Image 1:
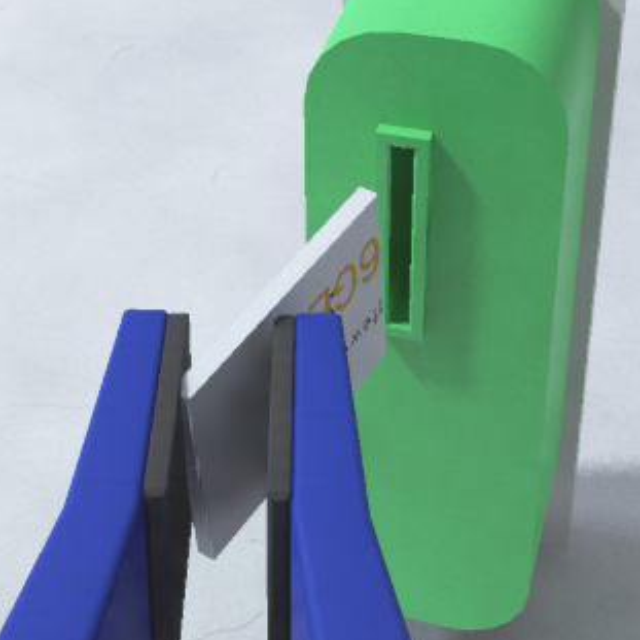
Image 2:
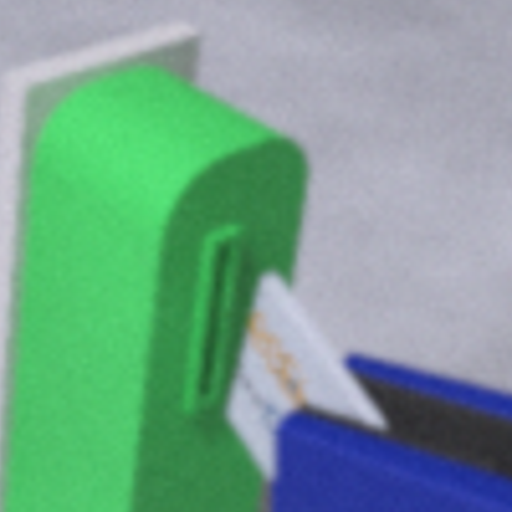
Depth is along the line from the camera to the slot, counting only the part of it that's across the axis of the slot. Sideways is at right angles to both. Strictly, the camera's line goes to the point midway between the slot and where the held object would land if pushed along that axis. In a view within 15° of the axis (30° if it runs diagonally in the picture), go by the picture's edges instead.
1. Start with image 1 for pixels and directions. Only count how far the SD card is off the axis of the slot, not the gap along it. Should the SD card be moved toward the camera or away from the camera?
away from the camera
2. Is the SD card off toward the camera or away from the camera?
toward the camera
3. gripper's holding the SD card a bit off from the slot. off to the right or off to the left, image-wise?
to the left
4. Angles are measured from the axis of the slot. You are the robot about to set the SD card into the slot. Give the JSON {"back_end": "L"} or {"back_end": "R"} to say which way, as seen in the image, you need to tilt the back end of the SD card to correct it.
{"back_end": "R"}
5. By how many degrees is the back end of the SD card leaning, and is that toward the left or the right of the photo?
16°, toward the left.
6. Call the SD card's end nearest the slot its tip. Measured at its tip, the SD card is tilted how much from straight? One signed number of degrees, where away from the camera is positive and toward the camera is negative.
-12°
